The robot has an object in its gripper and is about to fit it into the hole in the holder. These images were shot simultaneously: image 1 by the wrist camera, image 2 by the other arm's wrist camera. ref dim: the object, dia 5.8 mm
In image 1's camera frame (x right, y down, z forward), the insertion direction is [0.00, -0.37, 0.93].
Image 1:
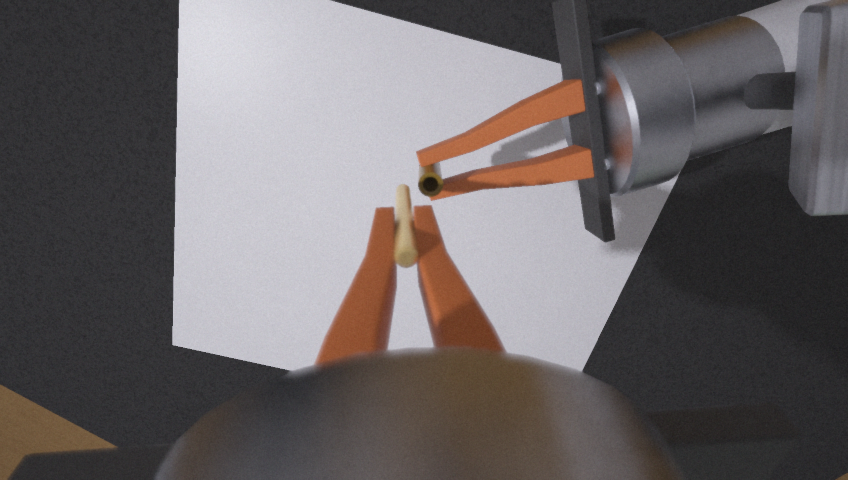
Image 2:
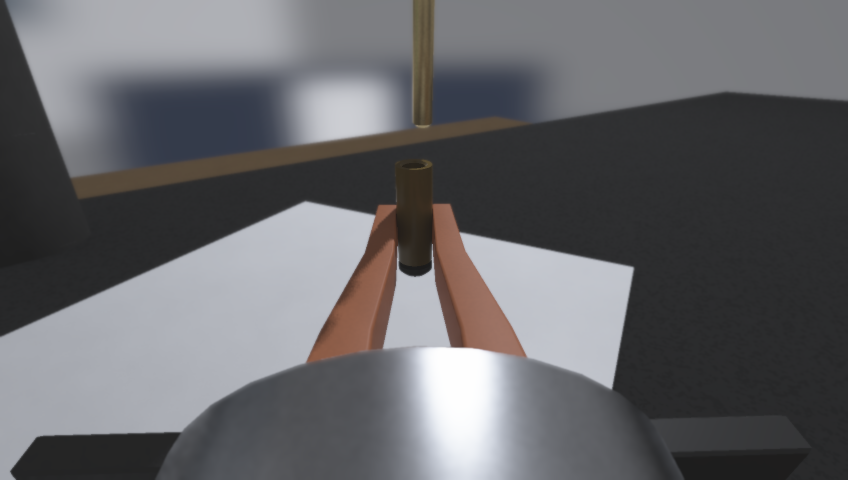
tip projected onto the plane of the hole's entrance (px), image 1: x=403, y=185
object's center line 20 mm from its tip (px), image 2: x=423, y=53
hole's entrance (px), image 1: x=430, y=184
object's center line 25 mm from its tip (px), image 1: x=403, y=207
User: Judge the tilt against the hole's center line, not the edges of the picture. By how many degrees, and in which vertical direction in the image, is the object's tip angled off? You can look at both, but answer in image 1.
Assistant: 2° down
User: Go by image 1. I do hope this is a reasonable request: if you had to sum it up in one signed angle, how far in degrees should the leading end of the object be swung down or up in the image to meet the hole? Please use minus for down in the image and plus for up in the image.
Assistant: +2°
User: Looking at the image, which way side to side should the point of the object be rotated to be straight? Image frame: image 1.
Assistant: Right
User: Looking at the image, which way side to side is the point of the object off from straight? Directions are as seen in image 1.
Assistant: Left
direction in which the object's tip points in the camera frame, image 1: [-0.06, -0.34, 0.94]
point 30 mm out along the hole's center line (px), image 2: x=411, y=49
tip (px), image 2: x=422, y=125
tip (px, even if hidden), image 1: x=402, y=190
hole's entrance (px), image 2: x=413, y=164
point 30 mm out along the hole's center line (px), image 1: x=431, y=206
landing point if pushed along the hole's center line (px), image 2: x=422, y=153
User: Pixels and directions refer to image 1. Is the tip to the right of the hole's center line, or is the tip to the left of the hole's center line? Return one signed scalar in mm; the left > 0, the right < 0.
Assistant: 11.3
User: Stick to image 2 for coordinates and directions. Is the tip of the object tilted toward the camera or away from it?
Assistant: away
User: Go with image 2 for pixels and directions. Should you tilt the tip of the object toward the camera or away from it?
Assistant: toward
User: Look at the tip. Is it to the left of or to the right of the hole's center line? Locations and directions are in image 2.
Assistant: right
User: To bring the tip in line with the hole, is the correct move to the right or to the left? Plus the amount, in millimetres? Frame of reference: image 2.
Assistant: left, 2.7 mm
